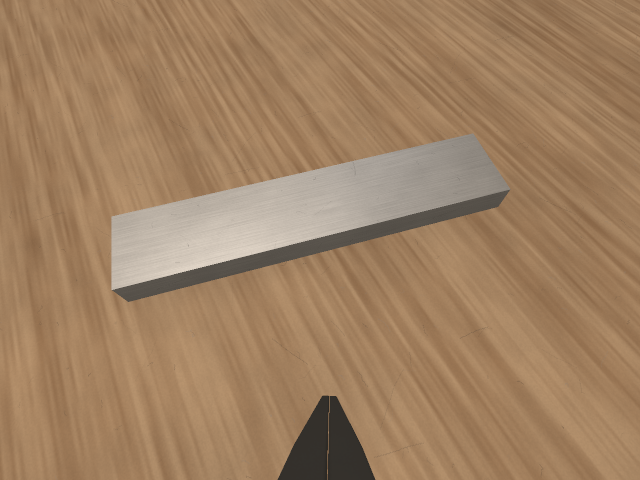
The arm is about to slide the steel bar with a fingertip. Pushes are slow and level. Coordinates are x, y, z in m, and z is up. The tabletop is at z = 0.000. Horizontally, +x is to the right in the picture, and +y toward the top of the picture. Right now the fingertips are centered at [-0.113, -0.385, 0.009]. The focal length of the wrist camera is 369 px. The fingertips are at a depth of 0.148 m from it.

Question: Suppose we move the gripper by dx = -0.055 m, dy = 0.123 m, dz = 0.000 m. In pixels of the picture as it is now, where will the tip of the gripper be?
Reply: [228, 164]

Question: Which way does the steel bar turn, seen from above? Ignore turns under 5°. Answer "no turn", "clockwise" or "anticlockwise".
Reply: clockwise

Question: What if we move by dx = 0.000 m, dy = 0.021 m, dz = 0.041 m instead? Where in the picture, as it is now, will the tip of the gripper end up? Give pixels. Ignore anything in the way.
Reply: [328, 315]

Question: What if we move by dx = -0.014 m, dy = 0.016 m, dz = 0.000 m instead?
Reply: [294, 358]
